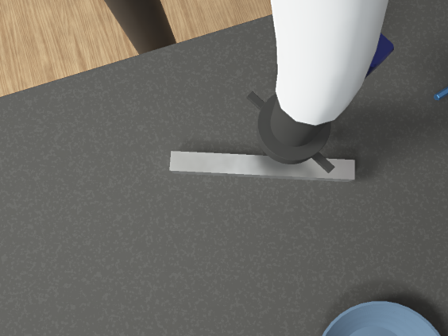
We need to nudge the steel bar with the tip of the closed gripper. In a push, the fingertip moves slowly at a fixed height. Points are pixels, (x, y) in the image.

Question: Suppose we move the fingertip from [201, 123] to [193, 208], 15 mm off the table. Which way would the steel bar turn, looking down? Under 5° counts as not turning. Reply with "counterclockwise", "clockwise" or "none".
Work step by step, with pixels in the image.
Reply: In the image, it goes mostly down.
The center of mass is at [261, 166].
The push's line passes left of the center of mass.
Pushing down, left of the center of mass, turns it counterclockwise.
Answer: counterclockwise
